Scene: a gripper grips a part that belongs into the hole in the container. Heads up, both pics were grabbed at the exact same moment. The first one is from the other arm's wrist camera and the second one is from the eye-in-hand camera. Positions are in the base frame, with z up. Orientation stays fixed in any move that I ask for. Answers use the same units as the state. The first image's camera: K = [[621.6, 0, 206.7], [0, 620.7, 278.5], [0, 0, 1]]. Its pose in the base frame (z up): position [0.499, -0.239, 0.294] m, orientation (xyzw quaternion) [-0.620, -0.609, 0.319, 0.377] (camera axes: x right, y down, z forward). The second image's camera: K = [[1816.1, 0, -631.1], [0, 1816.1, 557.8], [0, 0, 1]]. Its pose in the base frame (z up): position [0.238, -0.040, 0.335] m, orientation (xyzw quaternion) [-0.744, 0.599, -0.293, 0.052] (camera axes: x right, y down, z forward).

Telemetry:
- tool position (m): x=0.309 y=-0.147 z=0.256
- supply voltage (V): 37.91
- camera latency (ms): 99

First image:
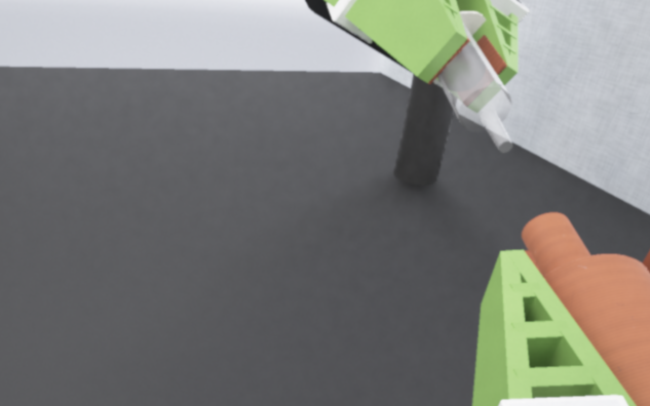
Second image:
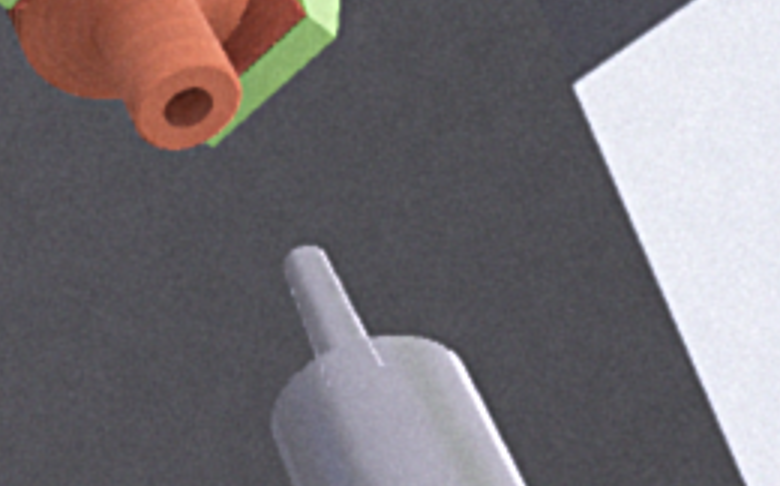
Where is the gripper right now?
x=0.309 y=-0.147 z=0.256

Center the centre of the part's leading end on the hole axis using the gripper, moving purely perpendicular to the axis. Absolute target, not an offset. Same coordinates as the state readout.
x=0.308 y=-0.147 z=0.253
